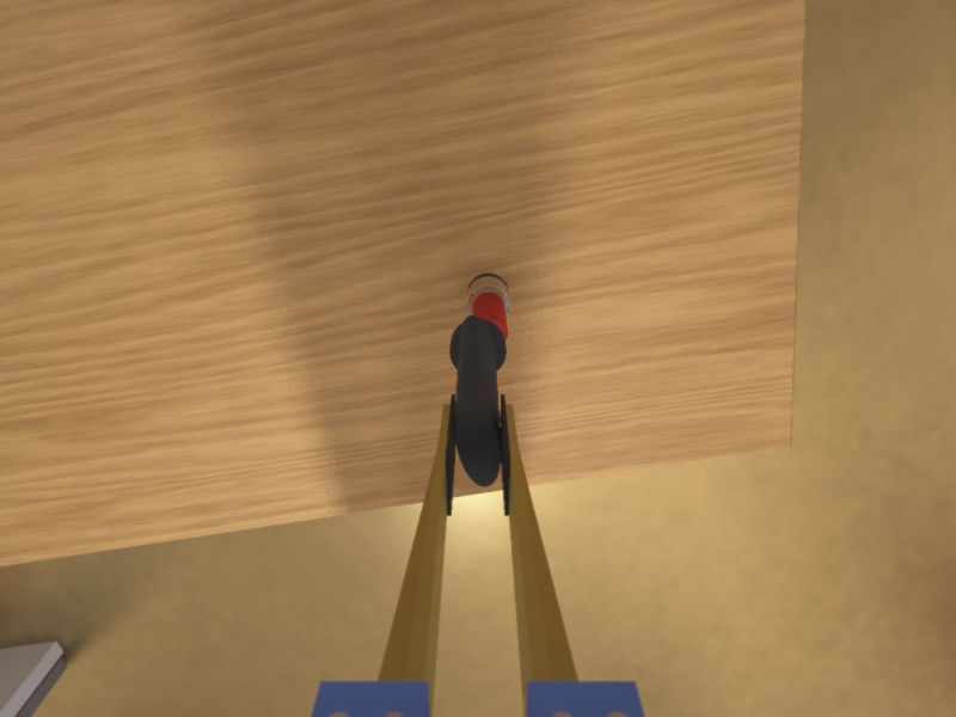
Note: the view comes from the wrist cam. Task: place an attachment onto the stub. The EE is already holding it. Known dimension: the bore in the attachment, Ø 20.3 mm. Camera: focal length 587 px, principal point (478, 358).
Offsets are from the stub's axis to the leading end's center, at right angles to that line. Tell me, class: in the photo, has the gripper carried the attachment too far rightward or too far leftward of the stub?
It has carried it too far leftward.
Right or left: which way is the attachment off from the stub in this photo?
It's off to the left.
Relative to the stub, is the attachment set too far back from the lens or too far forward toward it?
Too far forward toward the lens, 14 mm.
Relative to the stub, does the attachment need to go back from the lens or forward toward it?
Back from the lens, 14 mm.
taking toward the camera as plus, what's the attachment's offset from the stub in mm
+14 mm
